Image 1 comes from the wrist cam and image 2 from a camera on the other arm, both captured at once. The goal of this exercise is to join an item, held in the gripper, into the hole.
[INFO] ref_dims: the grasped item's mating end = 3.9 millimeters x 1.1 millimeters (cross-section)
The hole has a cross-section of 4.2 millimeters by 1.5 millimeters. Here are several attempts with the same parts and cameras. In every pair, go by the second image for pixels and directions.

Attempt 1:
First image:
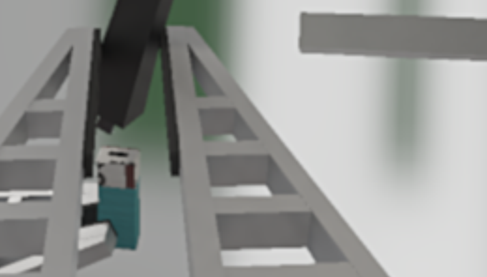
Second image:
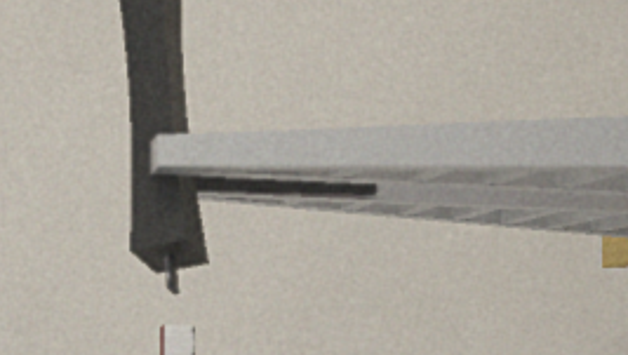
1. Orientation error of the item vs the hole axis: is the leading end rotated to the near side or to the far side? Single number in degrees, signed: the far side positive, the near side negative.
-16
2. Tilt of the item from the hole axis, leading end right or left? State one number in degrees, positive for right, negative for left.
4
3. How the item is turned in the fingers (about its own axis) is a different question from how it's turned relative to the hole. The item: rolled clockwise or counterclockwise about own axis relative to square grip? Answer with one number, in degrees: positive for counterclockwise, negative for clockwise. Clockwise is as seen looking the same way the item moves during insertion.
-30

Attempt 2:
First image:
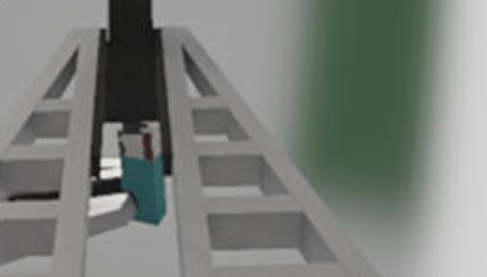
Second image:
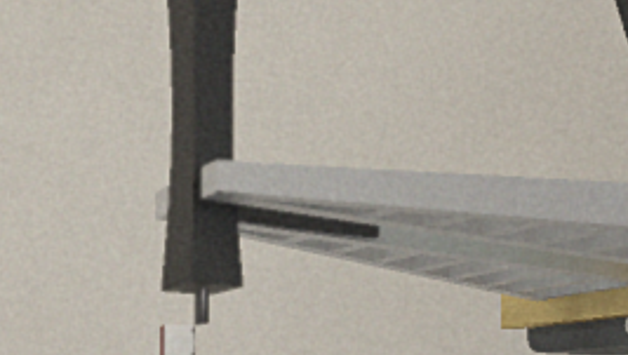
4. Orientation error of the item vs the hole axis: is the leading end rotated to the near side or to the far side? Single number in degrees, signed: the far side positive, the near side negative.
-4
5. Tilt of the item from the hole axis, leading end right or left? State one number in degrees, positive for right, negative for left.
0
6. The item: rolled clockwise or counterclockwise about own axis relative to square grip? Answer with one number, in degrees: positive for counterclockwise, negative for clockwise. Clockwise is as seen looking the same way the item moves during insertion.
0

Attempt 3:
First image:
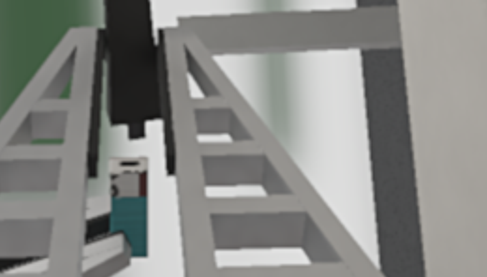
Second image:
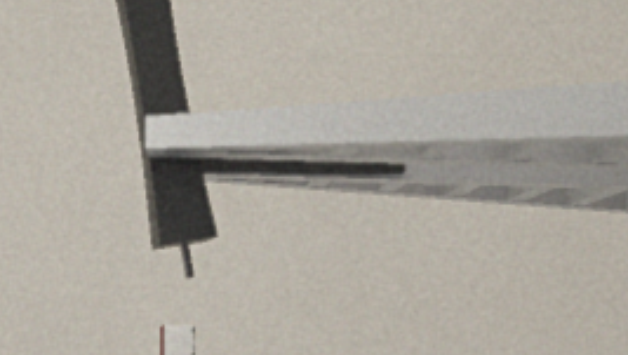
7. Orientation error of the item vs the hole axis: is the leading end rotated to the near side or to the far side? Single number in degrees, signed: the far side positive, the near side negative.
4
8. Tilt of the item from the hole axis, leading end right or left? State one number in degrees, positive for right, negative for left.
10
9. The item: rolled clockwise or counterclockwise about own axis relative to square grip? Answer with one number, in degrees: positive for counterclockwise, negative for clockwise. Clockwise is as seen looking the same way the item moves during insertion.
8

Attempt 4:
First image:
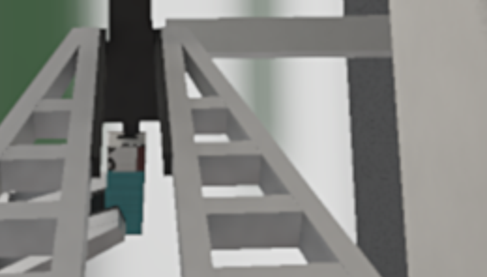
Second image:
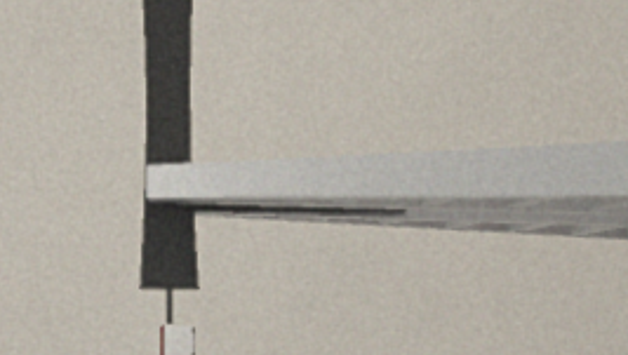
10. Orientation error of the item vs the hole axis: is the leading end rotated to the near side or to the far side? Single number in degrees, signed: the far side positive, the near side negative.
2
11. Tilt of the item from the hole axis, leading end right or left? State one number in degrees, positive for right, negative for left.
0
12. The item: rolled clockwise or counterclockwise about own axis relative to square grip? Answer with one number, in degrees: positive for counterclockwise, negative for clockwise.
0
